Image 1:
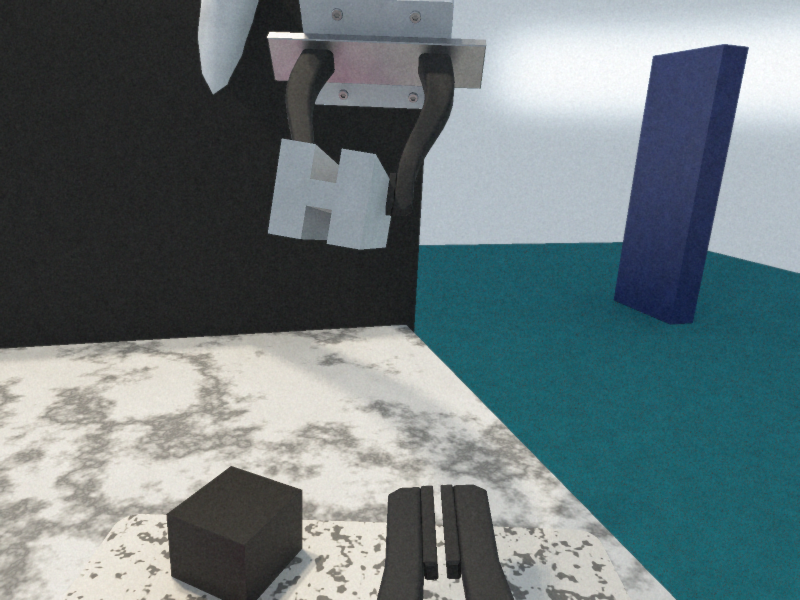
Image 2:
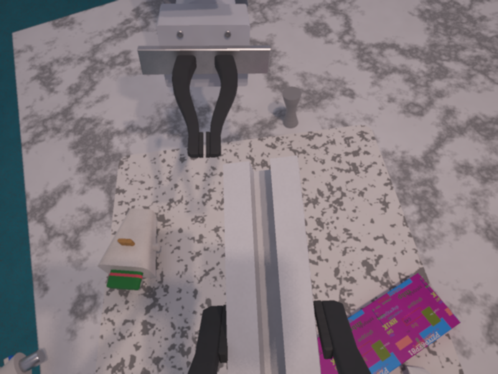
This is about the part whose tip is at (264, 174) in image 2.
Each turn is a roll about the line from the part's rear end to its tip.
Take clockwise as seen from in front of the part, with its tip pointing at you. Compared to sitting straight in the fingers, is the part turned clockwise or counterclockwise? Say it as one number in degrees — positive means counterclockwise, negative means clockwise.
-7
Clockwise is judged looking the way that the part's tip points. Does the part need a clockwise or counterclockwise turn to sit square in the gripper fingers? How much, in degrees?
7° clockwise
